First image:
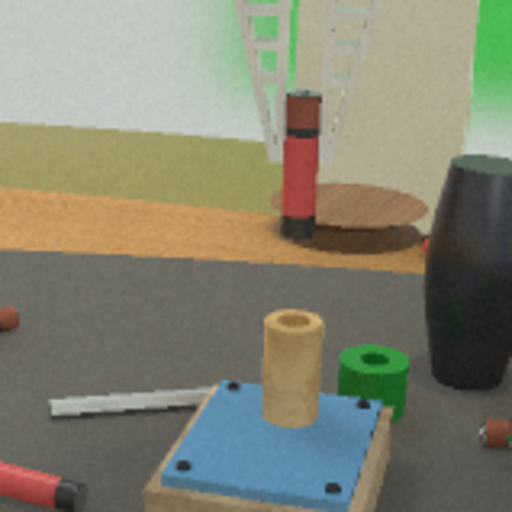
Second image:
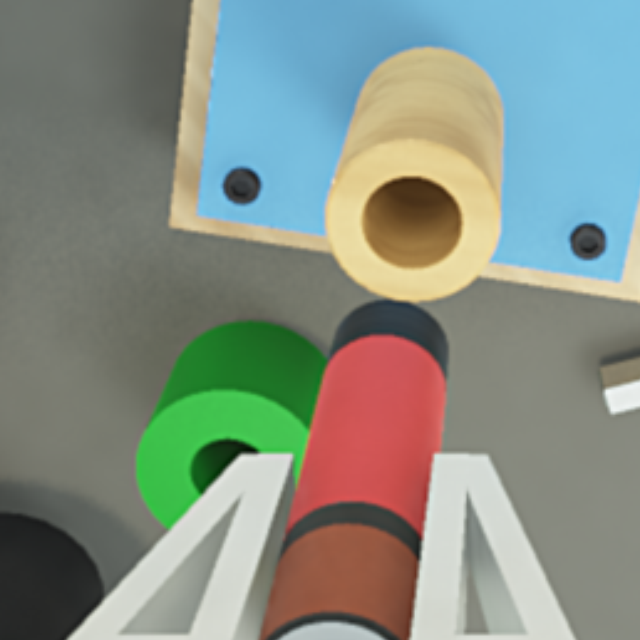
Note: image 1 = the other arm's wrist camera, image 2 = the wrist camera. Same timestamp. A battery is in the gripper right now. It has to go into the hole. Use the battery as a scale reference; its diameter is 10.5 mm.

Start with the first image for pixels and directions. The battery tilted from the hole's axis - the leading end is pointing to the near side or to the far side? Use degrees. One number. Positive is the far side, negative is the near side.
0
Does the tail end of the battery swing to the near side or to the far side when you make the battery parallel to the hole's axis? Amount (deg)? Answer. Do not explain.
0°
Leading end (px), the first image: (297, 234)
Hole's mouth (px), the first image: (294, 320)
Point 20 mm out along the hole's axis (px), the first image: (296, 260)
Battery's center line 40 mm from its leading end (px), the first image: (303, 106)
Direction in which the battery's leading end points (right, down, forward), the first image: [-0.04, 0.89, 0.46]
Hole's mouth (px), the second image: (412, 223)
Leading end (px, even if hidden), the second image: (390, 350)
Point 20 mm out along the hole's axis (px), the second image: (397, 307)
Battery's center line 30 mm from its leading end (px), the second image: (356, 551)
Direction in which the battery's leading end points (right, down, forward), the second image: [0.00, -0.34, 0.94]
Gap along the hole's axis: 0.028 m
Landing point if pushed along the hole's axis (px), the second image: (412, 223)
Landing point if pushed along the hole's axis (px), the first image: (293, 320)
